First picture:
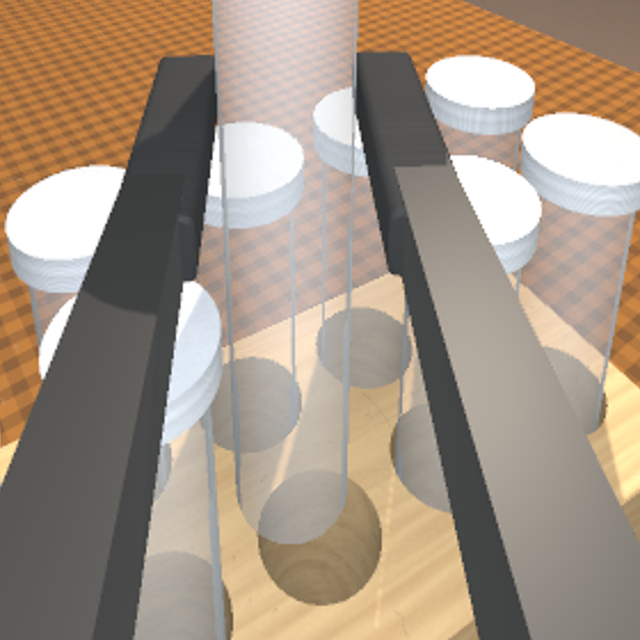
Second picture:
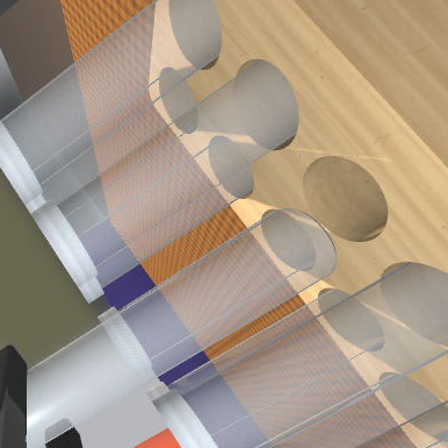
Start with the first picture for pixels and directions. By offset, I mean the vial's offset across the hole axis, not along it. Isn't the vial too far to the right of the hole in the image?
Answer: No
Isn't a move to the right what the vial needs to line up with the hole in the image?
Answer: Yes
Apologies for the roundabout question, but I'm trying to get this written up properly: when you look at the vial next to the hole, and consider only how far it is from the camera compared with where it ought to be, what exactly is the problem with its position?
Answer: It's too far from the camera
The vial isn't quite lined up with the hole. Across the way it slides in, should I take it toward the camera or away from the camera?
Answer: toward
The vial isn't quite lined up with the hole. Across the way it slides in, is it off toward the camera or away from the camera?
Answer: away
